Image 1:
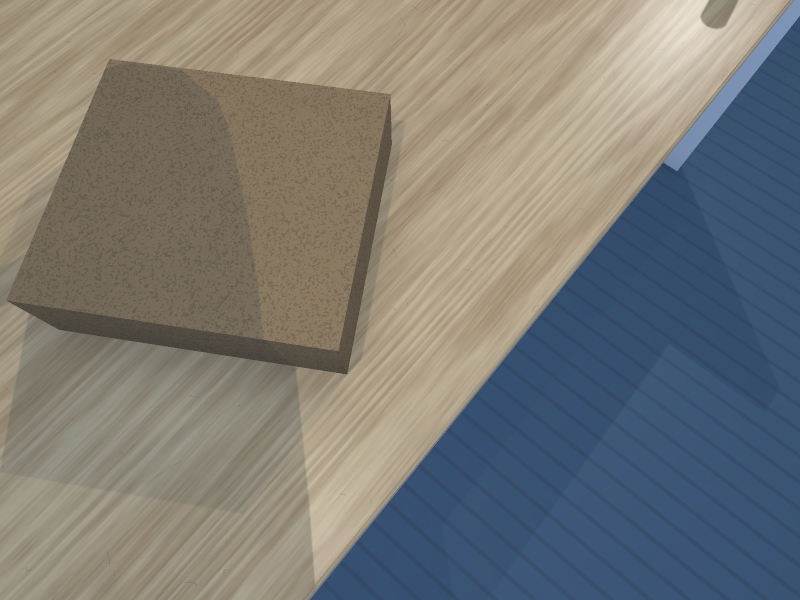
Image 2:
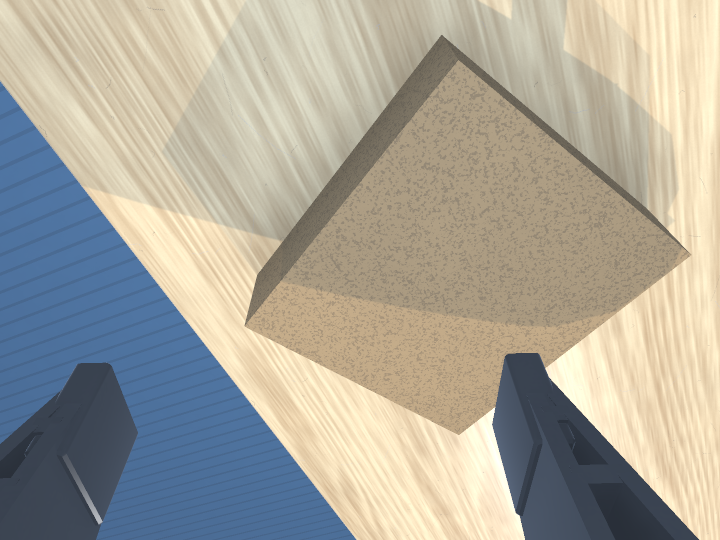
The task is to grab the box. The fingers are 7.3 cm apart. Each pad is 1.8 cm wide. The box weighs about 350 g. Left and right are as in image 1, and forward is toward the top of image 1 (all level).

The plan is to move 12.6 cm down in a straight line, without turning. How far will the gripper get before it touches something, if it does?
All the way
